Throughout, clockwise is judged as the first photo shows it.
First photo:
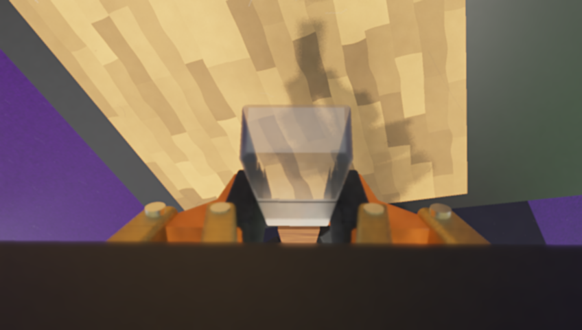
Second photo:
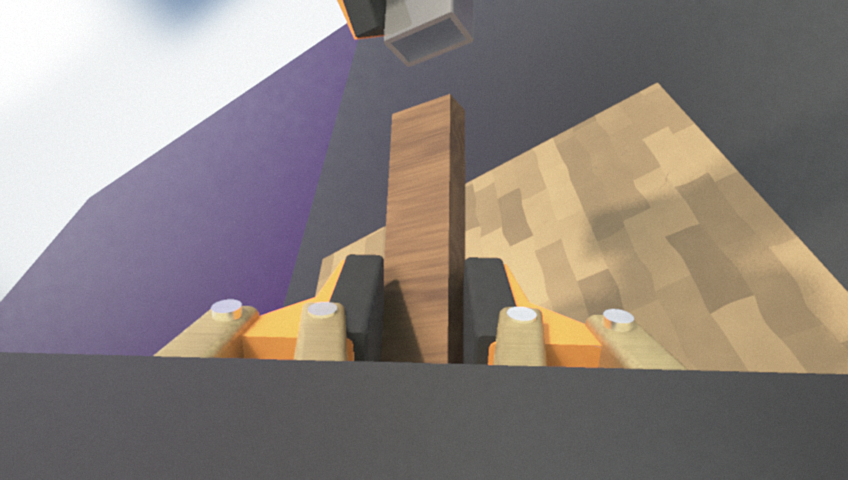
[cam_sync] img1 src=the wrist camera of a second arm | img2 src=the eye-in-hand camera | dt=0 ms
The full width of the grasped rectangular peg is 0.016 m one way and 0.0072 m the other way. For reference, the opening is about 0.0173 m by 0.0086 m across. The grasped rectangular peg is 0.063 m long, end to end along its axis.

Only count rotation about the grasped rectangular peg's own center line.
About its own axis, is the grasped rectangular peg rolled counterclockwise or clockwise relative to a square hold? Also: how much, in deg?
Clockwise, 32°
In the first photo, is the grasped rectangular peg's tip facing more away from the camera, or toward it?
Toward
